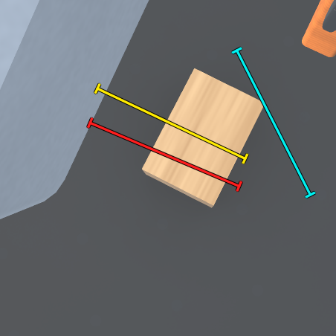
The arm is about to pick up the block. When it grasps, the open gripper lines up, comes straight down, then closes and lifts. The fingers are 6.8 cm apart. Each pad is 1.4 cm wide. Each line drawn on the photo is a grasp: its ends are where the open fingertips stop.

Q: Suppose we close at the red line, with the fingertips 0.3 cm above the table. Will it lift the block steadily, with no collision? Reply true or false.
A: true
